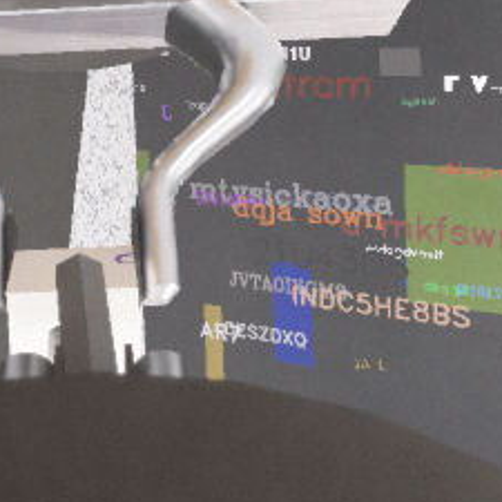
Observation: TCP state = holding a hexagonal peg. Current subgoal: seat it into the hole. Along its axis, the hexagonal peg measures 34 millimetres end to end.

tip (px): (78, 274)
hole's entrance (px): (69, 344)
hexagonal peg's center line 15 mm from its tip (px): (86, 340)
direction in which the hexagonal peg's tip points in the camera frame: [-0.07, -0.38, 0.92]
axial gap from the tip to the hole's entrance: 11.2 mm
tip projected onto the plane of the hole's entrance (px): (79, 247)
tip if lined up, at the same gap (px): (67, 378)

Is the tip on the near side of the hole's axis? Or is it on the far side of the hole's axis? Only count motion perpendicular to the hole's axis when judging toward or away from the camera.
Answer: near side

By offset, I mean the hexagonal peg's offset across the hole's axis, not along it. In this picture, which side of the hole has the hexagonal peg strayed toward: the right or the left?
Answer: It has strayed toward the right.

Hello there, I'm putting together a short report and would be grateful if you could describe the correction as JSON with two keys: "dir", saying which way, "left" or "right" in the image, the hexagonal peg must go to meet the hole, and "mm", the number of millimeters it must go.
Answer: {"dir": "left", "mm": 1.1}

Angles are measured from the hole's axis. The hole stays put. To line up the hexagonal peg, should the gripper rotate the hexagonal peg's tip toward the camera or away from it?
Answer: Rotate the tip 13° away from the camera.

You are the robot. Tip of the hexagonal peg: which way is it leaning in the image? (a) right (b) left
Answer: b

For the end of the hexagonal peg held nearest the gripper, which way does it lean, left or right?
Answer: right
